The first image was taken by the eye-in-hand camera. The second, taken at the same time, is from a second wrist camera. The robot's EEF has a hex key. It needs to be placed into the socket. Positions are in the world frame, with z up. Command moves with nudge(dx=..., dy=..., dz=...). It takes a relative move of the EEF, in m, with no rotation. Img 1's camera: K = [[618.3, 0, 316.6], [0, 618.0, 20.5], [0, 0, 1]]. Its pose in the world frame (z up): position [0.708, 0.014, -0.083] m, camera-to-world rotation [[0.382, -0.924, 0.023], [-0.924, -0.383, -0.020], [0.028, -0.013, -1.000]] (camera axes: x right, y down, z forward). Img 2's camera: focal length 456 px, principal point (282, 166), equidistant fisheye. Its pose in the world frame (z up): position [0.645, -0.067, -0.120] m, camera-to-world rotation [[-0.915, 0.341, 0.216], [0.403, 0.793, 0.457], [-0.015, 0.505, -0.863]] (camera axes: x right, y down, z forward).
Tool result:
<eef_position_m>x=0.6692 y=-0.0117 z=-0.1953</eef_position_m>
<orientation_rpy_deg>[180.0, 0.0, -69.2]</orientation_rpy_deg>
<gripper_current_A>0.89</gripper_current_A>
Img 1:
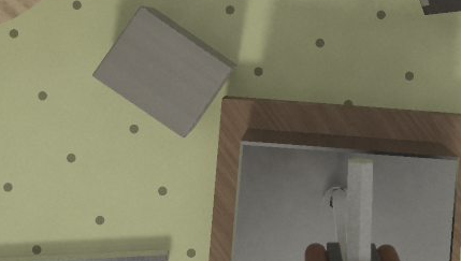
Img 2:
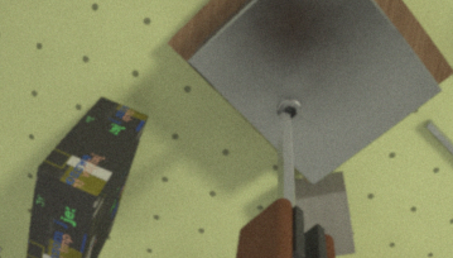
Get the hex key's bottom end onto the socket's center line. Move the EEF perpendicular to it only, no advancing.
nudge(dx=-0.0020, dy=-0.0005, dz=0.0000)
